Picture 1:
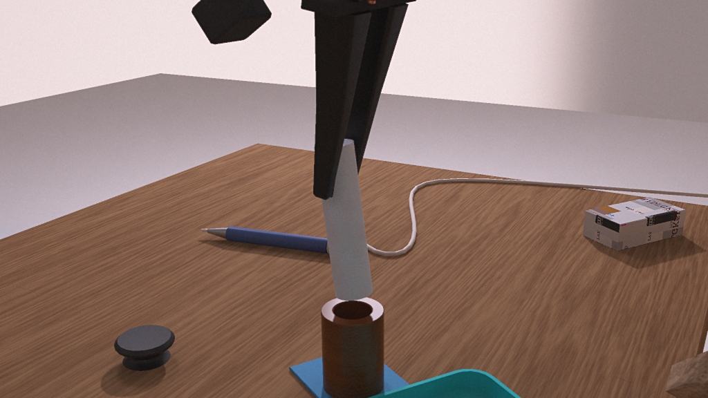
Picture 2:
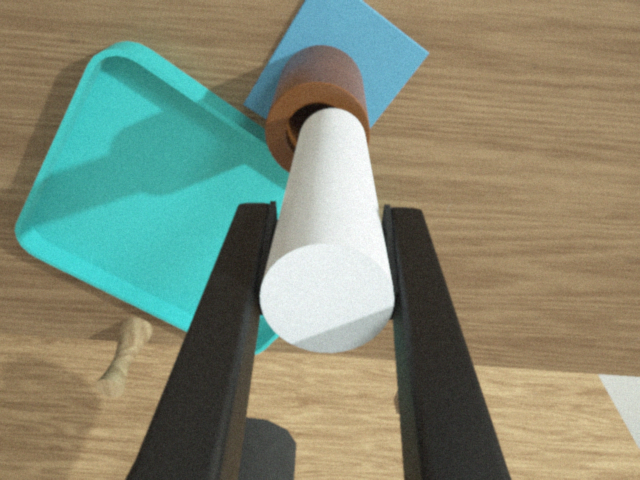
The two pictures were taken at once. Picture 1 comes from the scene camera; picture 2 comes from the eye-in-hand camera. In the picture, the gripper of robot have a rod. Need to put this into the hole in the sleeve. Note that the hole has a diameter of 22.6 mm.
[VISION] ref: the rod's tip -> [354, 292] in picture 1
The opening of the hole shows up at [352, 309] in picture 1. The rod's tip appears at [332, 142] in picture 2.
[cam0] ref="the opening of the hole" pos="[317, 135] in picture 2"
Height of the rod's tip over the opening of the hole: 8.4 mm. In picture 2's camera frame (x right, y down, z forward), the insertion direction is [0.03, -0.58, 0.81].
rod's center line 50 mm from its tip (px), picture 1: [343, 212]
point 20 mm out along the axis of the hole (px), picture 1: [352, 278]
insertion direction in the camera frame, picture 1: [0.01, 0.95, 0.32]
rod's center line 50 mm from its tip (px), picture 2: [330, 203]
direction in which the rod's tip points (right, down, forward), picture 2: [0.03, -0.48, 0.88]
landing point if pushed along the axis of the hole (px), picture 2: [332, 132]
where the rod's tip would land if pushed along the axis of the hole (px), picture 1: [354, 305]
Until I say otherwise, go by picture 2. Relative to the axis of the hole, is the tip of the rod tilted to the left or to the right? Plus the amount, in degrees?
right, 1°
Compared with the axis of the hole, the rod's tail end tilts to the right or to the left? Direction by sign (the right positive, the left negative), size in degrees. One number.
-1
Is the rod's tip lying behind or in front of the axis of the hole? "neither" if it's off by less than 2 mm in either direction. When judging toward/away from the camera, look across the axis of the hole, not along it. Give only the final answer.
neither
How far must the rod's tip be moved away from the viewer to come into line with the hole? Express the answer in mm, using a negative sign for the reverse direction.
2
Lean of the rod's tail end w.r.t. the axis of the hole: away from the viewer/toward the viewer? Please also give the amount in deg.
toward, 7°
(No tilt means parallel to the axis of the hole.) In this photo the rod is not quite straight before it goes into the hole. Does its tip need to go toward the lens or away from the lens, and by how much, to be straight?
Toward the lens, 7°
